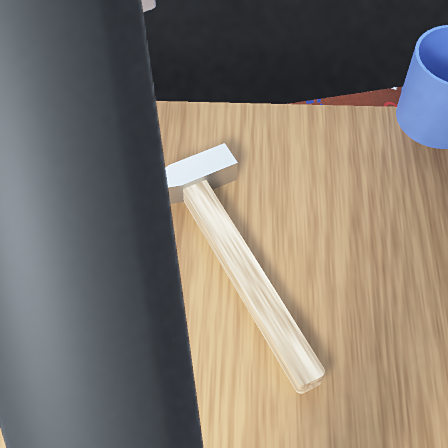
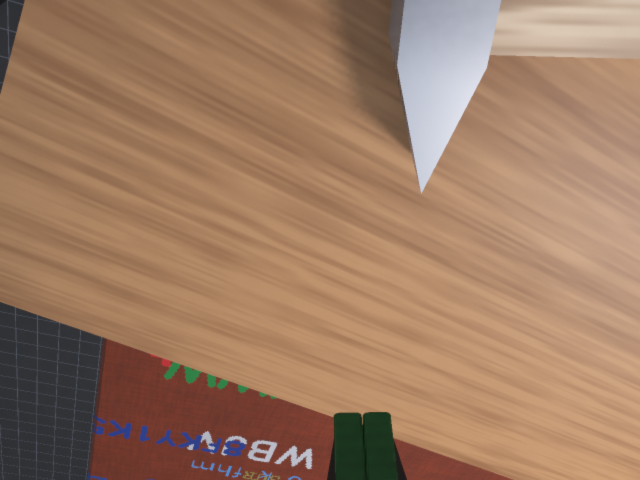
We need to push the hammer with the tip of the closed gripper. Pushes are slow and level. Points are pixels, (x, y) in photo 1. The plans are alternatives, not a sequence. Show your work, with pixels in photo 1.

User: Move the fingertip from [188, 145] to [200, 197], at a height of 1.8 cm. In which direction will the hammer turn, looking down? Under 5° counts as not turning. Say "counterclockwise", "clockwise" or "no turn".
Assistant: Center of mass: [198, 188]
Looking along the push, its line passes 0.1 cm right of the center of mass.
That leaves almost no lever to turn it.
Answer: no turn

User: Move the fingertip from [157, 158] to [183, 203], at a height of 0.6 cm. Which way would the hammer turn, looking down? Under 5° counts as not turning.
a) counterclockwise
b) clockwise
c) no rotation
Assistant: Center of mass: [198, 188]
Looking along the push, its line passes 1.6 cm right of the center of mass.
Pushing on the right turns it counterclockwise.
Answer: a

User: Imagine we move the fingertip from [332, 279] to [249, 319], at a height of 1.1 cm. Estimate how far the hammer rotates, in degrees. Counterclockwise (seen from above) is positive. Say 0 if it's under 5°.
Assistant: Center of mass: [198, 188]
Looking along the push, its line passes 12.9 cm left of the center of mass.
Pushing on the left turns it clockwise.
Answer: -13

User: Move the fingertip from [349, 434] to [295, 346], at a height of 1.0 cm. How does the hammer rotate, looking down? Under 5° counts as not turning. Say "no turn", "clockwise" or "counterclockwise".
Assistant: Center of mass: [198, 188]
Looking along the push, its line passes 0.1 cm right of the center of mass.
That leaves almost no lever to turn it.
Answer: no turn

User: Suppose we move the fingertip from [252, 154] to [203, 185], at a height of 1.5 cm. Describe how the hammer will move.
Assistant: Center of mass: [198, 188]
Looking along the push, its line passes 0.2 cm left of the center of mass.
That leaves almost no lever to turn it.
Answer: It slides along with almost no turn.
